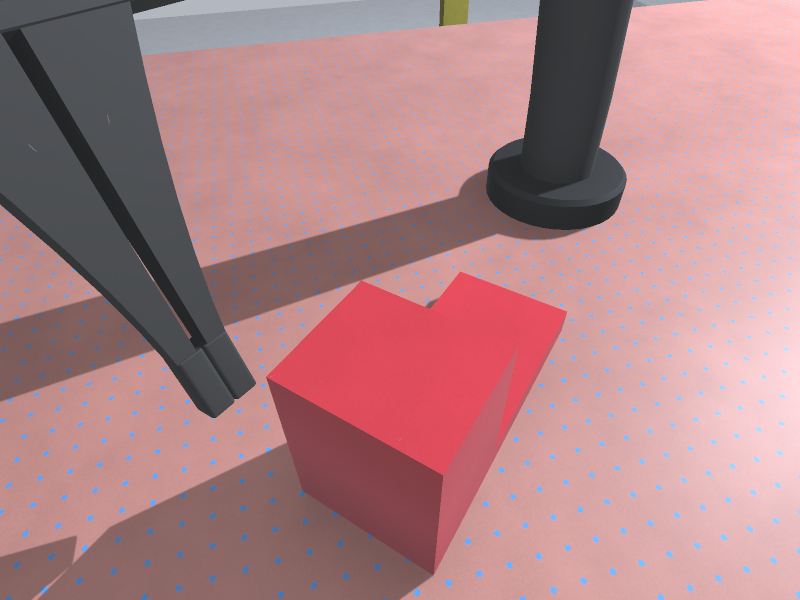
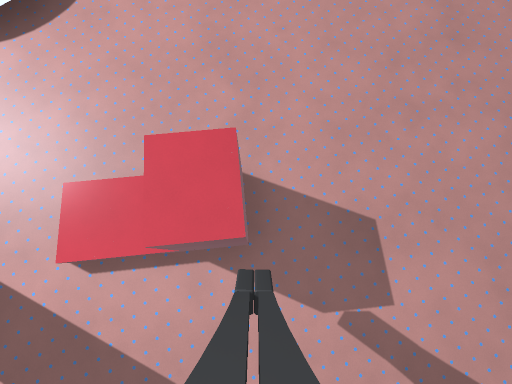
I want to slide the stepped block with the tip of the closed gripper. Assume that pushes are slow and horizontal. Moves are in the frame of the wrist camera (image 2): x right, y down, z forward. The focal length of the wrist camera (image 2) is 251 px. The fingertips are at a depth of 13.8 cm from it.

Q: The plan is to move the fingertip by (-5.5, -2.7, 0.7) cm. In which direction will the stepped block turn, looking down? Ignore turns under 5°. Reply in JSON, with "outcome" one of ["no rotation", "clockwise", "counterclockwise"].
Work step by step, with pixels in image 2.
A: The push goes from (254, 279) to (159, 228).
In image 2, it goes mostly left.
The center of mass is at (183, 204). Projected to the push's height, it's at (173, 197).
The push's line passes below the center of mass.
Pushing left, below the center of mass, turns it clockwise.
Answer: {"outcome": "clockwise"}

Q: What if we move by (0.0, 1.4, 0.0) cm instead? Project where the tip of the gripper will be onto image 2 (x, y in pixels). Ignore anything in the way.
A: (254, 304)

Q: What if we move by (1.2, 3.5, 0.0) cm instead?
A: (276, 343)
